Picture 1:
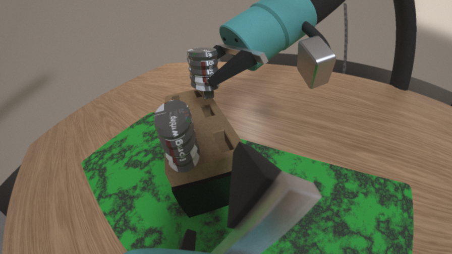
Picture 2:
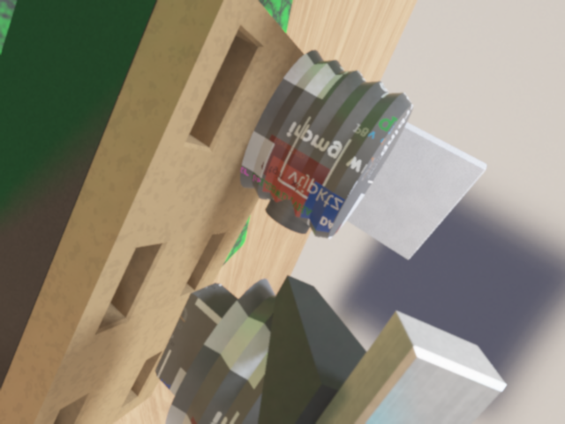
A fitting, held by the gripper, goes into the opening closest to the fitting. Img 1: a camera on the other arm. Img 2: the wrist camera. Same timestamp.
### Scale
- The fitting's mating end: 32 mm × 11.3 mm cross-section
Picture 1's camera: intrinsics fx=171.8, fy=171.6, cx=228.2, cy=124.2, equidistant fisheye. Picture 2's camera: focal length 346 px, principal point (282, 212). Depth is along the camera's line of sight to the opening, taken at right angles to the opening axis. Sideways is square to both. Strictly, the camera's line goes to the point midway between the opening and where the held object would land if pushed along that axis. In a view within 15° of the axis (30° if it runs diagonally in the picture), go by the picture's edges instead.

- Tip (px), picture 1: (205, 94)
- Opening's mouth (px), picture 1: (207, 110)
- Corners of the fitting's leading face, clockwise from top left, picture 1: (198, 91), (206, 89), (213, 97), (204, 99)
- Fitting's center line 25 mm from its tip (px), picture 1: (203, 74)
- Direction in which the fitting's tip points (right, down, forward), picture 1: [0.04, 0.85, 0.53]
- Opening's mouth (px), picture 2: (132, 287)
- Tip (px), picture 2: (185, 326)
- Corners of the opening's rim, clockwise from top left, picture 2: (137, 249), (164, 244), (127, 319), (98, 331)
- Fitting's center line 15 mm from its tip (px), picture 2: (220, 360)
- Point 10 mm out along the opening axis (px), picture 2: (152, 306)
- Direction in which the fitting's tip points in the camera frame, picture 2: [-0.77, -0.53, 0.35]
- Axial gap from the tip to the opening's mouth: 23.2 mm
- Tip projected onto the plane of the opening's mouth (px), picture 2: (134, 280)
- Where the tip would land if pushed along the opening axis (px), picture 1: (208, 111)
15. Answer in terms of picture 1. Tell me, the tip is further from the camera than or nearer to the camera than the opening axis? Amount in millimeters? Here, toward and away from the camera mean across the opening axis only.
2.9 mm nearer
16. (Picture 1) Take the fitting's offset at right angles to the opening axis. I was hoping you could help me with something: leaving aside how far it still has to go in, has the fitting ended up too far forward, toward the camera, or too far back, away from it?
forward
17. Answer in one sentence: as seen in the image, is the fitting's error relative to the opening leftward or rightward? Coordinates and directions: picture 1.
Its error is rightward.
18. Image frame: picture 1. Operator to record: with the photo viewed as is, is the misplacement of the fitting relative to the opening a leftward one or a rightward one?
Rightward
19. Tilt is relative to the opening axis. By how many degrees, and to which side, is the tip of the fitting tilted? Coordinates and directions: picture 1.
2° to the left
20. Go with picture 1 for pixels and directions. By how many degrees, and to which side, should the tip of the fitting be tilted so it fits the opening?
2° to the right
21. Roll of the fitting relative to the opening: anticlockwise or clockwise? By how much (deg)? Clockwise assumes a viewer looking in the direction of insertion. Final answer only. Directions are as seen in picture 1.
5° anticlockwise
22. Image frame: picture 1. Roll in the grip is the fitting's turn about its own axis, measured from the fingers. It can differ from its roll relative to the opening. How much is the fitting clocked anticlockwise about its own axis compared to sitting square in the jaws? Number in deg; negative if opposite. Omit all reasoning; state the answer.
0
